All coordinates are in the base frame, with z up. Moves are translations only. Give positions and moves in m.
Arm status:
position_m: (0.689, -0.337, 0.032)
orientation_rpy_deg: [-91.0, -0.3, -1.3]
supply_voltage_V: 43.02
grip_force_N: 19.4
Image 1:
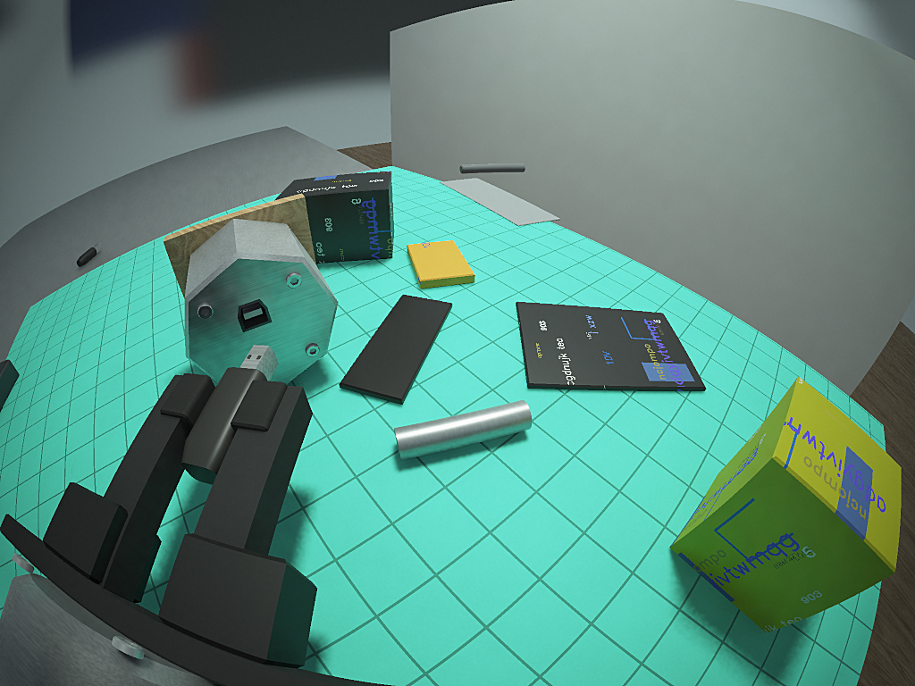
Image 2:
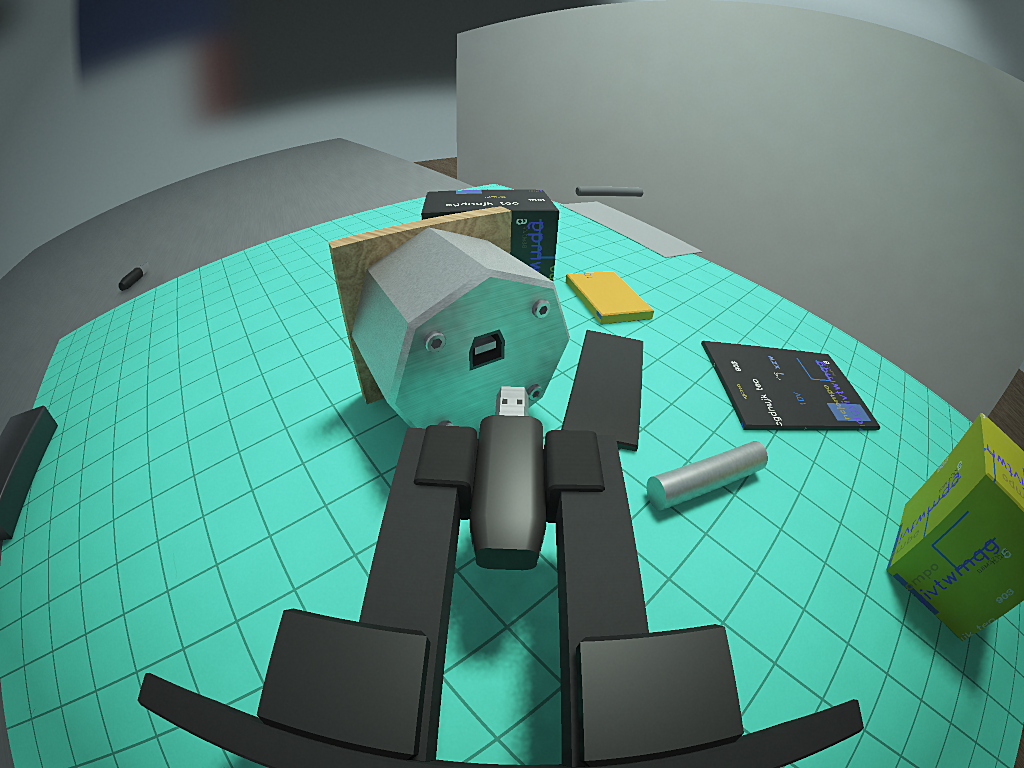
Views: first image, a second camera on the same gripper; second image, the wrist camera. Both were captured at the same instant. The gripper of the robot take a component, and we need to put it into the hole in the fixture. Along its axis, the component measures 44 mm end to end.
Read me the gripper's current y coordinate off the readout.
-0.337
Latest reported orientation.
[-91.0, -0.3, -1.3]
